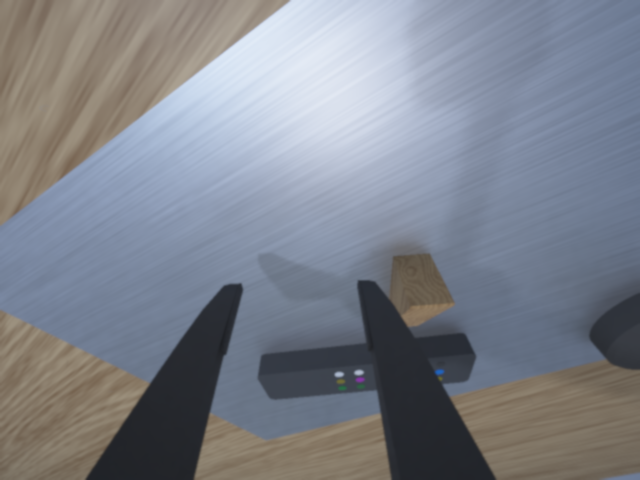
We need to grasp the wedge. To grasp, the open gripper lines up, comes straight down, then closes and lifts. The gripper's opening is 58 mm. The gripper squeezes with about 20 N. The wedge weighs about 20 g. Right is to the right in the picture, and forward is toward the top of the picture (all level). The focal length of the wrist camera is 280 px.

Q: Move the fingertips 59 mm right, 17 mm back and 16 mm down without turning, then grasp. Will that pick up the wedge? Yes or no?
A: Yes
